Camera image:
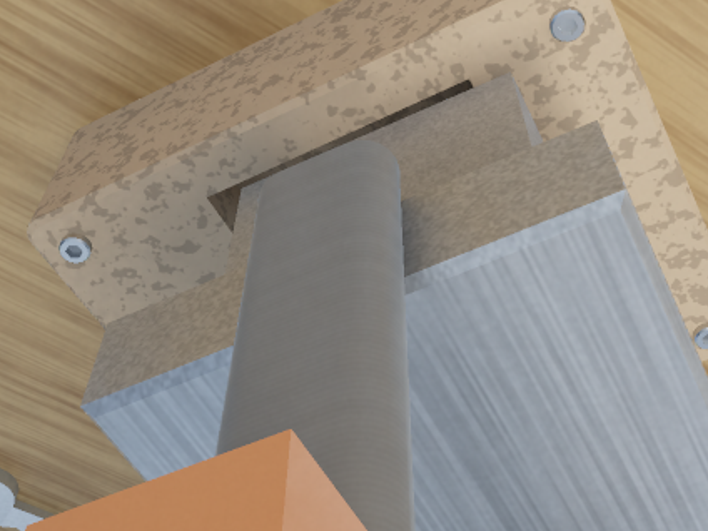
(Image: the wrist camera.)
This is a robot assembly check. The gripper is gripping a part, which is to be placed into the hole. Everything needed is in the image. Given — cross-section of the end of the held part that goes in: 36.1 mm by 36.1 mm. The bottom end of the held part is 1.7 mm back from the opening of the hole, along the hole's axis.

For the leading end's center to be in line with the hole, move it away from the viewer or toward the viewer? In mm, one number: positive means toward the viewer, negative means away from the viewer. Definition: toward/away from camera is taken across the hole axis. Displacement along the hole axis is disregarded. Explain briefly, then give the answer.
Leading end at (434, 242), hole at (400, 247)
Gap along the axis ≈ 1.7 mm
Pushed straight in, it lands at (433, 234)
Its miss has a component of 11.0 px toward the viewer
Scale that way ≈ 6.24 px/mm
Offset = 11.0 / 6.24 = 1.8 mm
Final answer: -1.8

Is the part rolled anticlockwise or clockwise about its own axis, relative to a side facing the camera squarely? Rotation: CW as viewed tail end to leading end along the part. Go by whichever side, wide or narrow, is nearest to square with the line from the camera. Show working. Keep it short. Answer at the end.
Across its leading end, its midline runs from (310, 292) to (565, 189)
Square to the camera, that would run from (295, 255) to (574, 228)
So it's rolled about 20° anticlockwise
Final answer: anticlockwise

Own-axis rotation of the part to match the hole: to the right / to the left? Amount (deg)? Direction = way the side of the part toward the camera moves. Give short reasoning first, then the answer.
Across its leading end, its midline runs from (310, 292) to (565, 189)
Matched to the hole, that would run from (311, 294) to (564, 186)
So it's rolled about 1° to the right
Final answer: left, 1°

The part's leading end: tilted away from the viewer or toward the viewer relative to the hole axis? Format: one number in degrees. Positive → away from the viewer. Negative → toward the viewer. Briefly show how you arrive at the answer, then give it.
Leading end at (434, 242)
30 mm back along its center line: (450, 408)
If it were straight, that would be at (449, 411)
The difference has a component of 2.7 px toward the viewer
At about 7.03 px/mm, that's 2.7 / 7.03 = 0.4 mm
Its tail end leans asin(0.4 / 30) = 1° that way, so its leading end points away from the viewer
Final answer: 1

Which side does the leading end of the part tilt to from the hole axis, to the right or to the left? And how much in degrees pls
0°

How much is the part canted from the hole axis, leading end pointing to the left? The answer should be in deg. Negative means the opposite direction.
0
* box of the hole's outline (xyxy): [206, 78, 581, 387]
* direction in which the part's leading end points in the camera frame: [-0.02, -0.51, 0.86]
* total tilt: 1°
